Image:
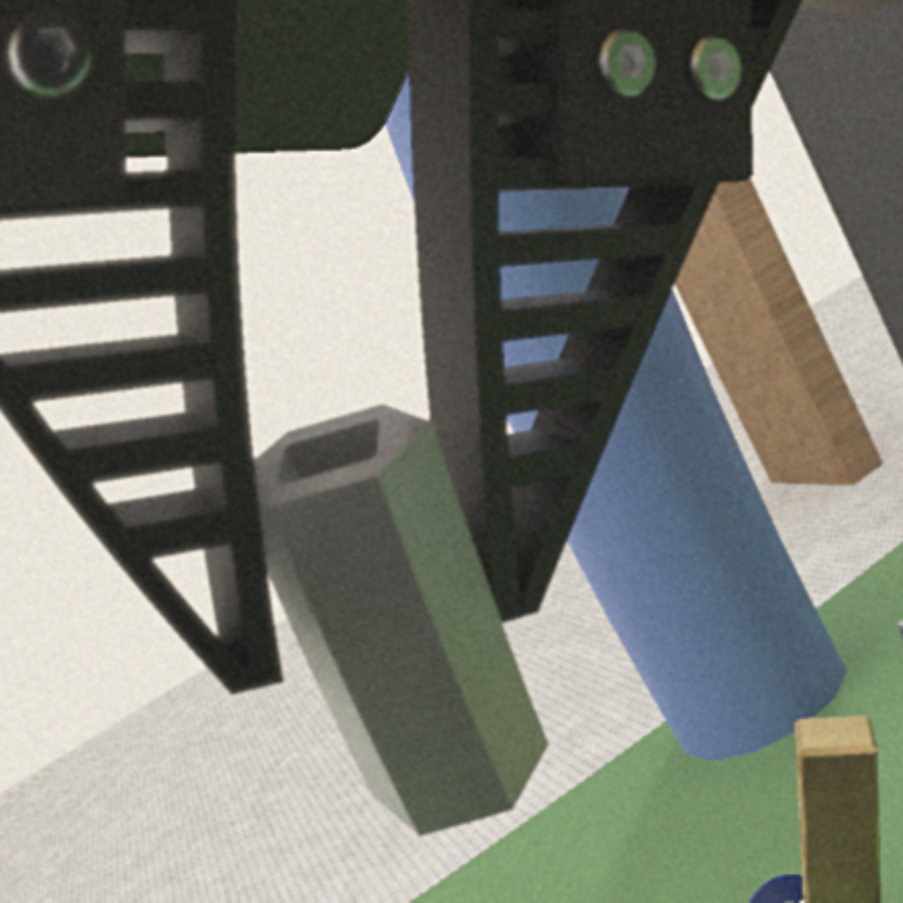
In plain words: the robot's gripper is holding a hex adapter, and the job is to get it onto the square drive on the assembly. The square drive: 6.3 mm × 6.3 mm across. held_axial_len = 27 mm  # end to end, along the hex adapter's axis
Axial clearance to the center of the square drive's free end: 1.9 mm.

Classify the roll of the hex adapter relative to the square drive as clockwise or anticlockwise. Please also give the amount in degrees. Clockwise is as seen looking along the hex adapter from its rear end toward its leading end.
14 deg anticlockwise
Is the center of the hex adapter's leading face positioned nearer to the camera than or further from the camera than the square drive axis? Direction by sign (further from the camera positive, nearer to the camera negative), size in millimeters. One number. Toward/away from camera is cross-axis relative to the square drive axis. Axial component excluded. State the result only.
-6.5
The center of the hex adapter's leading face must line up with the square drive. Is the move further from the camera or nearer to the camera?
further
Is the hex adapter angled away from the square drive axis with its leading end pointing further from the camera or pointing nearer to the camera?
further
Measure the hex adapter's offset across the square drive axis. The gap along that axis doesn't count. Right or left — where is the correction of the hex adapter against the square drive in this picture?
Right
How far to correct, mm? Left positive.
-28.9 mm
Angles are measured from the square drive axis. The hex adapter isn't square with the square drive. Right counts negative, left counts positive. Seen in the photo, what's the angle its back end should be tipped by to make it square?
-11°
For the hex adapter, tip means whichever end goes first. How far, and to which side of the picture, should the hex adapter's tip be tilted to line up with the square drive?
11° to the left
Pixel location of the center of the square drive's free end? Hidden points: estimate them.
(835, 731)
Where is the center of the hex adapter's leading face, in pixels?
(461, 773)
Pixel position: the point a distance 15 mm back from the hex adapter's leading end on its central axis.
(388, 606)
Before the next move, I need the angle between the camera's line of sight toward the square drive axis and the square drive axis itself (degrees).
64
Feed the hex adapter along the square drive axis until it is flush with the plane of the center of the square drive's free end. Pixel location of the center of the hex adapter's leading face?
(464, 796)
